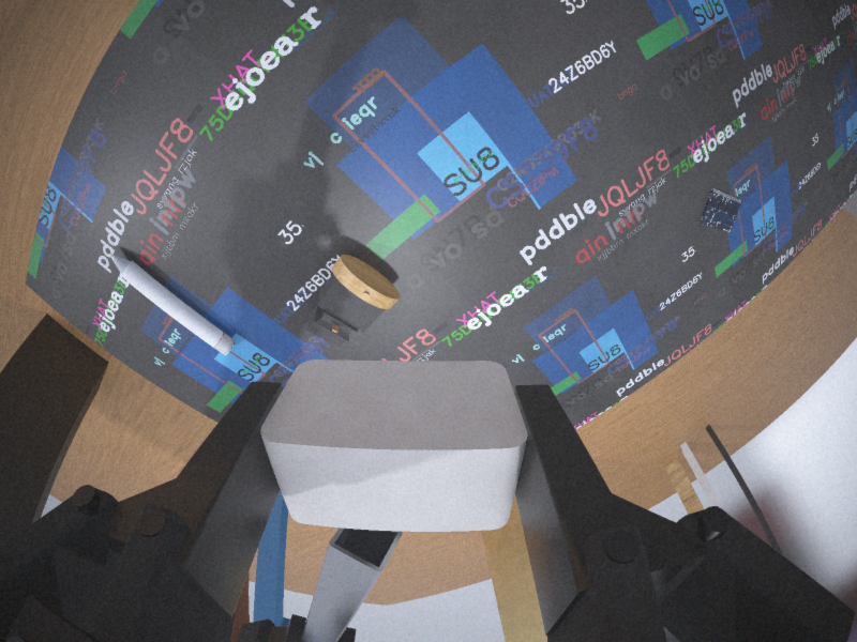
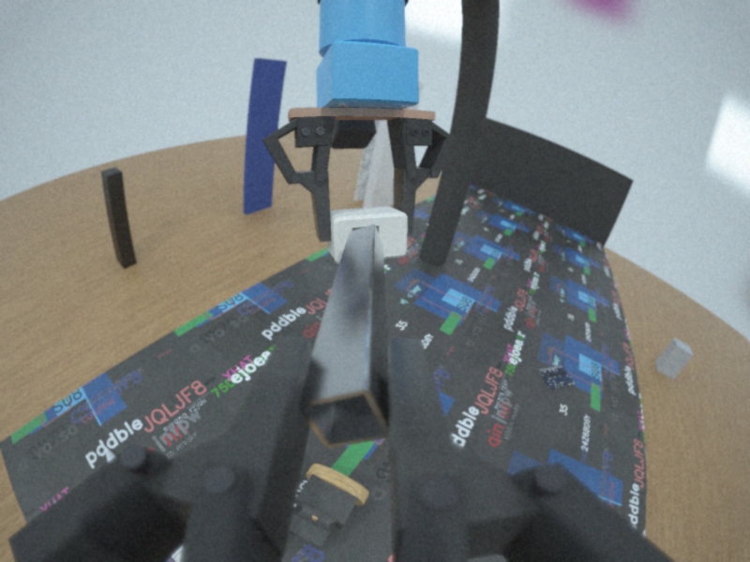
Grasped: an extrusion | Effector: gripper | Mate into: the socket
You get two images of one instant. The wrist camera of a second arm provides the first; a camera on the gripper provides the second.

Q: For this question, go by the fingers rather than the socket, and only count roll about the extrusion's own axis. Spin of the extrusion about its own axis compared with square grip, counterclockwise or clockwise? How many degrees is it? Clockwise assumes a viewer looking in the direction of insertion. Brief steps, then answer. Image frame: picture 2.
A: Across its leading end, its midline runs from (353, 245) to (379, 236)
Square in the fingers, that would run from (352, 240) to (380, 240)
So it's rolled about 19° counterclockwise
=> counterclockwise, 19°
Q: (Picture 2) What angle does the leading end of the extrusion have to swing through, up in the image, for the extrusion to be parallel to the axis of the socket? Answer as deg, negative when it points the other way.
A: -1
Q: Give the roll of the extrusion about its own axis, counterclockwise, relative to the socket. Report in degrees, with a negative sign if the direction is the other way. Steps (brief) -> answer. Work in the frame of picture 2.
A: Across its leading end, its midline runs from (353, 245) to (379, 236)
Matched to the socket, that would run from (352, 240) to (380, 240)
So it's rolled about 19° counterclockwise
=> 19
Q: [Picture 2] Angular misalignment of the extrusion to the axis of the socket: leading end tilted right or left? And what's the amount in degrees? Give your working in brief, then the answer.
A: Leading end at (366, 240)
50 mm back along its center line: (361, 276)
If it were straight, that would be at (402, 272)
The difference has a component of 38.4 px left
At about 2.4 px/mm, that's 38.4 / 2.4 = 16.0 mm
Its rear end leans asin(16.0 / 50) = 19° that way, so its leading end points right
=> right, 19°
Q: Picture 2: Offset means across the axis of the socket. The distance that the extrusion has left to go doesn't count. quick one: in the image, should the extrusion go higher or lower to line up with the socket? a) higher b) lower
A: b
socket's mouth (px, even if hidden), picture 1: (382, 482)
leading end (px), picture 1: (367, 538)
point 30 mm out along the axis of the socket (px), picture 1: (391, 548)
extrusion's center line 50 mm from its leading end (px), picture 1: (338, 600)
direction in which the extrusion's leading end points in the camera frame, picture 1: [0.32, -0.86, -0.39]
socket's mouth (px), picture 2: (366, 240)
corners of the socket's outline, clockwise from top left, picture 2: (352, 227), (379, 225), (379, 252), (352, 255)
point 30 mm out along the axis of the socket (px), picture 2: (382, 254)
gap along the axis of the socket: 17.5 mm
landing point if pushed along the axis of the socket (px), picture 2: (357, 233)
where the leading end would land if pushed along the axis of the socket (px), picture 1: (358, 497)
